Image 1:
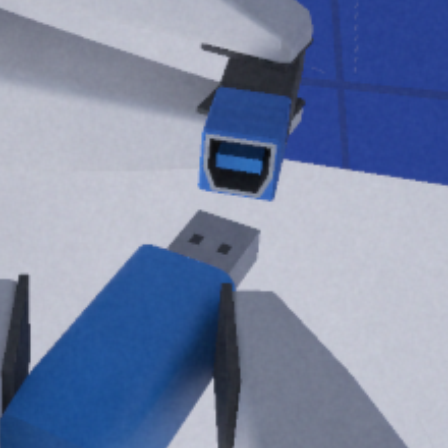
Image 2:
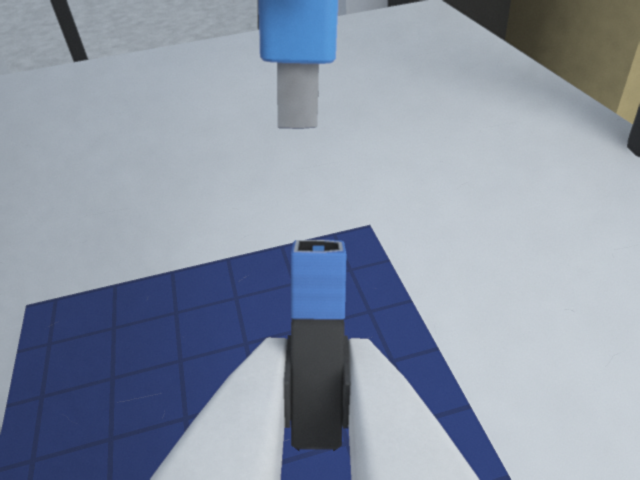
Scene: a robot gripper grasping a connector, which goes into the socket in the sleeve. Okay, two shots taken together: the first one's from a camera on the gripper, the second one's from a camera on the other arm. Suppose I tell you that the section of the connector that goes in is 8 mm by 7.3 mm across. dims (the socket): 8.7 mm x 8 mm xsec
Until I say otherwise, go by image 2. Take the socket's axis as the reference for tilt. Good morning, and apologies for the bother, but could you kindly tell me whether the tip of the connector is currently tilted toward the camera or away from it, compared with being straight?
Away

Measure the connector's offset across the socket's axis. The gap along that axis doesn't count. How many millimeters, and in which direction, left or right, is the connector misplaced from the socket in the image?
4.1 mm, left

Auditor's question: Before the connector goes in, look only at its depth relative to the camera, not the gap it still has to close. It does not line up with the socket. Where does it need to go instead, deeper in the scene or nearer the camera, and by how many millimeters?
Nearer the camera, 2.1 mm

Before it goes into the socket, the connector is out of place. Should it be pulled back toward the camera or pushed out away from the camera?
Pulled back

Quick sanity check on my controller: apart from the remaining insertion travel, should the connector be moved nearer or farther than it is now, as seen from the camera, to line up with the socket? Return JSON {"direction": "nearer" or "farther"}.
{"direction": "nearer"}
